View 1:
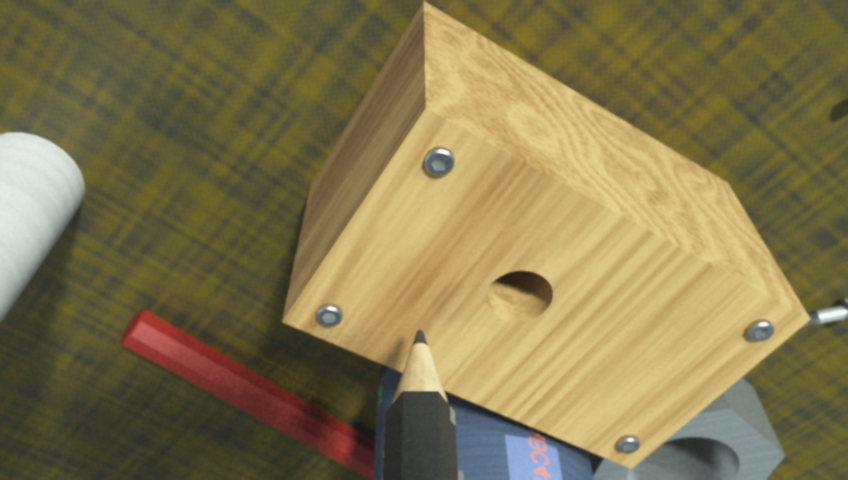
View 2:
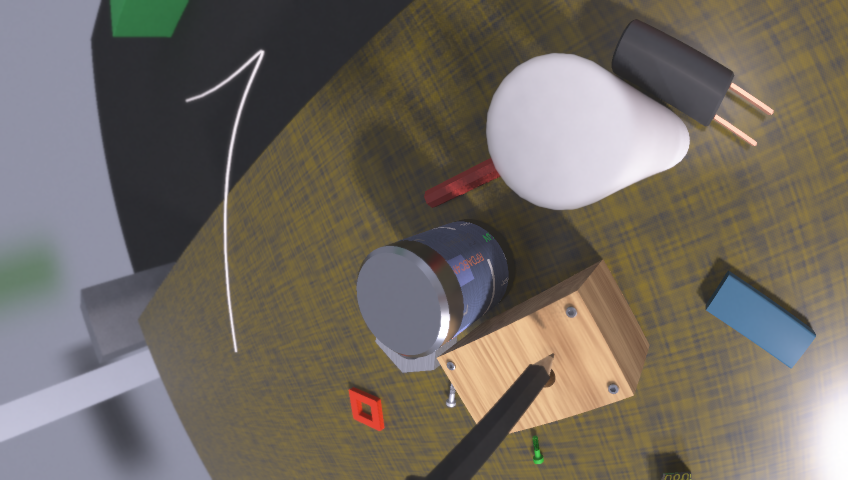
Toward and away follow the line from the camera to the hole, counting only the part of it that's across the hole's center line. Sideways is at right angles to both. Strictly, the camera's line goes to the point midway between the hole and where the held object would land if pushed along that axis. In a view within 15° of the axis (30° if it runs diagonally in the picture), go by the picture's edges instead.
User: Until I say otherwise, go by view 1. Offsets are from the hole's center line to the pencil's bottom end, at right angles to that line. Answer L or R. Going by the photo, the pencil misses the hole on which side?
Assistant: L
